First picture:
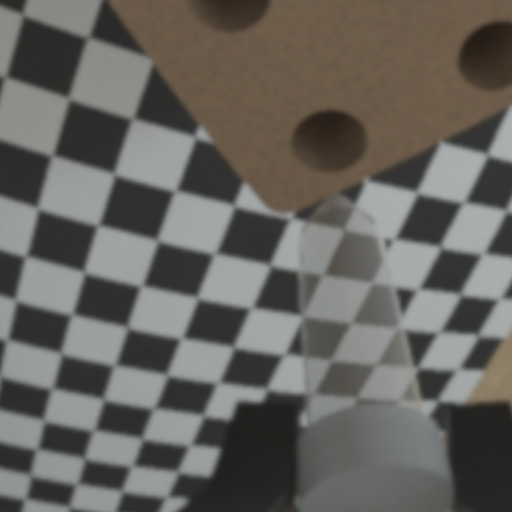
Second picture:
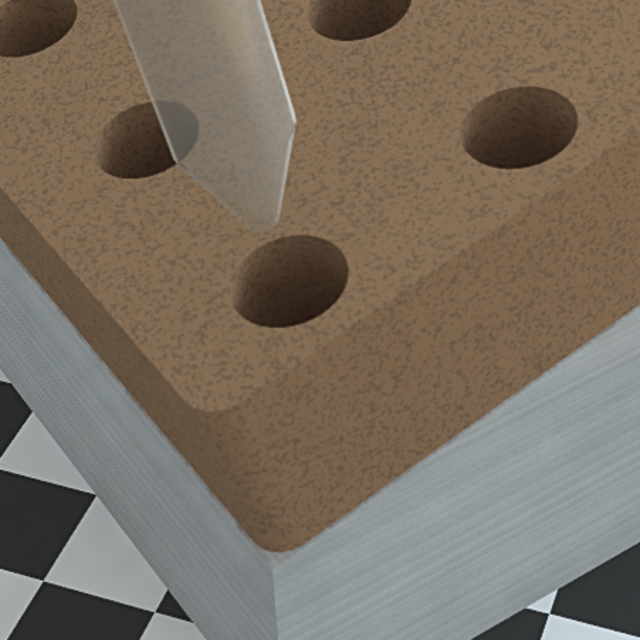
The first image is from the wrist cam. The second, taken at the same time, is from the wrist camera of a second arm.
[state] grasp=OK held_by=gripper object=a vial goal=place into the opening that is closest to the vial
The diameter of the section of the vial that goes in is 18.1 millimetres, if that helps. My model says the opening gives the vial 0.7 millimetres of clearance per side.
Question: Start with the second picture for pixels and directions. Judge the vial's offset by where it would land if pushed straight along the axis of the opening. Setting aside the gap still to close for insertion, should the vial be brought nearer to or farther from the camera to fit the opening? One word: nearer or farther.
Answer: farther
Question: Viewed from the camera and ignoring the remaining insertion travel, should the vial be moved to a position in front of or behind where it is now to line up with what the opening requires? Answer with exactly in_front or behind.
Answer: behind
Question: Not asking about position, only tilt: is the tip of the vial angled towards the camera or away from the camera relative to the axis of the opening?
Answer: Towards
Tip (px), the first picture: (335,201)
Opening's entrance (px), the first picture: (329,142)
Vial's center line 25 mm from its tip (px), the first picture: (344,267)
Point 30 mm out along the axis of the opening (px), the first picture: (338,219)
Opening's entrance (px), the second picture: (288,280)
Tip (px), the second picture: (263,222)
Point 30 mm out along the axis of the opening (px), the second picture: (238,142)
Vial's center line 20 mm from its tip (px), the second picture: (225,112)
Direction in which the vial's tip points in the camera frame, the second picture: [0.22, 0.67, 0.71]
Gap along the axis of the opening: 18.1 mm
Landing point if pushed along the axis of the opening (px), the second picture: (292,301)
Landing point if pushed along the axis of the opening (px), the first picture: (330,157)
